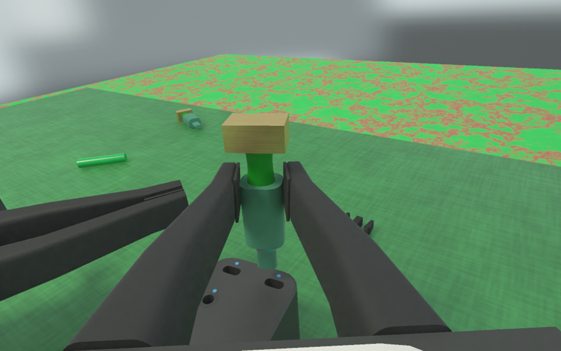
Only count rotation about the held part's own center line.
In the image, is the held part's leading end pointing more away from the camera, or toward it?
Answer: away
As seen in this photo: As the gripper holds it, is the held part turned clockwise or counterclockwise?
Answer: clockwise
